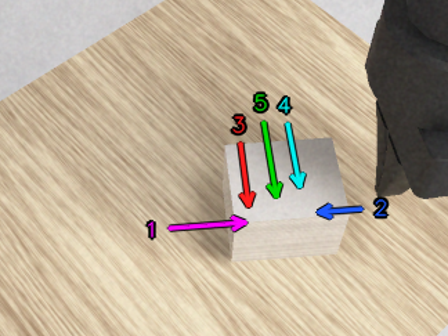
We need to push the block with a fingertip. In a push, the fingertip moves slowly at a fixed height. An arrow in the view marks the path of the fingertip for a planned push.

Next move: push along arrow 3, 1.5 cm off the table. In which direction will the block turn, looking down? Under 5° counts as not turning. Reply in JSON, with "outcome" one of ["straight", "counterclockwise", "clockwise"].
{"outcome": "counterclockwise"}
